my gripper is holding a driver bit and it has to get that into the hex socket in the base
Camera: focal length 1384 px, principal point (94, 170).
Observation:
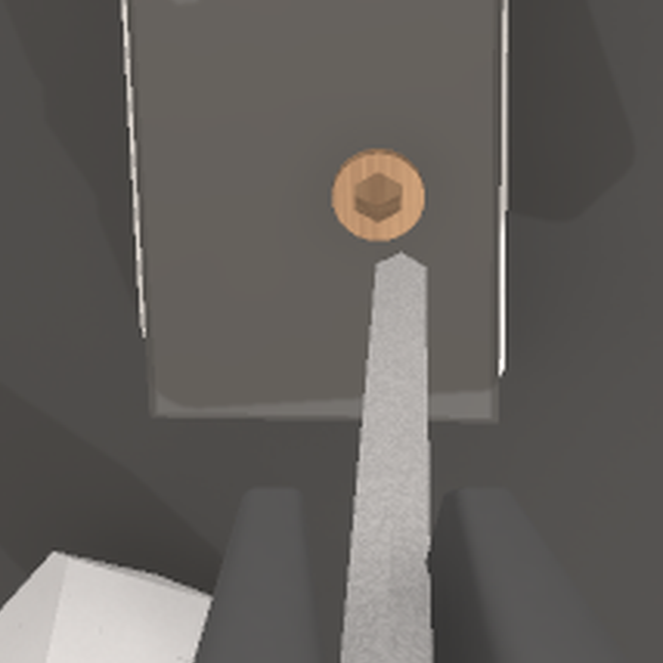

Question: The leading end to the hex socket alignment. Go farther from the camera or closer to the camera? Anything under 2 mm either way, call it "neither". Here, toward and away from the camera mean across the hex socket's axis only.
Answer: closer
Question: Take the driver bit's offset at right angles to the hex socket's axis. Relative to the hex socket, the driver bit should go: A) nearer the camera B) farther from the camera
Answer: A
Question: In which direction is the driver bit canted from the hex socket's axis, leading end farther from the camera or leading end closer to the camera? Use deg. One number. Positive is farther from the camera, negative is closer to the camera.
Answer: 0
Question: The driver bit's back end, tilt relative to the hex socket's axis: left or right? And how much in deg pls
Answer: left, 3 degrees
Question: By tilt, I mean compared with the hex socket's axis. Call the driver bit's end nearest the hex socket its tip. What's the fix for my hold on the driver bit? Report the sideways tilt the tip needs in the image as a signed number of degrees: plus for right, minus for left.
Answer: -3°
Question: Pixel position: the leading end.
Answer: (400, 277)
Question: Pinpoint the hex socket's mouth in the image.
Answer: (378, 197)
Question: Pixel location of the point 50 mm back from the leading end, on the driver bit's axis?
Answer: (386, 638)
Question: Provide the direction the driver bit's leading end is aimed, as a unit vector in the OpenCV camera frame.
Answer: [0.22, -0.25, 0.94]
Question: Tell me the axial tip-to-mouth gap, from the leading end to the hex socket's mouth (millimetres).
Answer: 12.7 mm
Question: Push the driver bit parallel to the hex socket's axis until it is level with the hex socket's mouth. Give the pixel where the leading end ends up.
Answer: (395, 230)
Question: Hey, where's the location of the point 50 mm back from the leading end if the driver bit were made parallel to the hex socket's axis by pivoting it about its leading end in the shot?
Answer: (440, 644)
